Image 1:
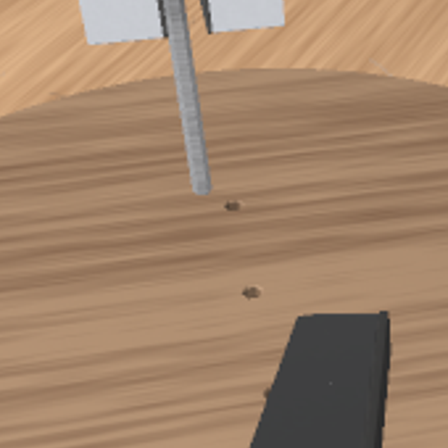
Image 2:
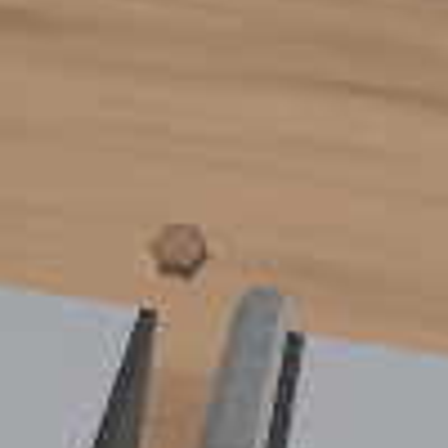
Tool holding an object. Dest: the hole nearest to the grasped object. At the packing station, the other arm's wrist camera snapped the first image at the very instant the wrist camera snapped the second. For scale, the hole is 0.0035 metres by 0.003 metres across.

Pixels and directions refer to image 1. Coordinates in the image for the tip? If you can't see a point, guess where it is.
x=202, y=190
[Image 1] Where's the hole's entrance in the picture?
x=252, y=291
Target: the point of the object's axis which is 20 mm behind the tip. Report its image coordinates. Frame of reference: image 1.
x=186, y=84
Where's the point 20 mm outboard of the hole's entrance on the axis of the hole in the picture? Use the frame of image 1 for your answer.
x=241, y=202
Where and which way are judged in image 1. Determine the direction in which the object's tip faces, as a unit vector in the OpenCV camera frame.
[-0.04, 0.71, 0.71]
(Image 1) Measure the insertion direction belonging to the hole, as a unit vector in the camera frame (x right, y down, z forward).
[-0.04, 0.71, 0.71]
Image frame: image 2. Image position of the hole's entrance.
x=175, y=252
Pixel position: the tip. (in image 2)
x=265, y=313
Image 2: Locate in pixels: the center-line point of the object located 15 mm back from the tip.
x=249, y=385
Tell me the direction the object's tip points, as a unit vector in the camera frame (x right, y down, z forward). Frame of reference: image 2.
[0.09, -0.07, 0.99]
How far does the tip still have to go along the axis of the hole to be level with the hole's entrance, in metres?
0.0257 m
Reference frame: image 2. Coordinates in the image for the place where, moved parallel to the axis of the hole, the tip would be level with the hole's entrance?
x=286, y=215
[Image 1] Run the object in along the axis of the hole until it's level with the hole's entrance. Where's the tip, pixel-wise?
x=220, y=308
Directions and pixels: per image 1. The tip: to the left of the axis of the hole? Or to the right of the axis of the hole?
Left
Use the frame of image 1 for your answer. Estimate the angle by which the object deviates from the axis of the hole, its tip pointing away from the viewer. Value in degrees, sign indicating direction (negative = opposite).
0
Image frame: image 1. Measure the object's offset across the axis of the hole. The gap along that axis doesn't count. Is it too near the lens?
Yes
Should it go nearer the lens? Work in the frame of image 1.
No
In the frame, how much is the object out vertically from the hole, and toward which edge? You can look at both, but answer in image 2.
2.3 mm, toward the top edge
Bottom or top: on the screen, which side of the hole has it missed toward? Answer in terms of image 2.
top
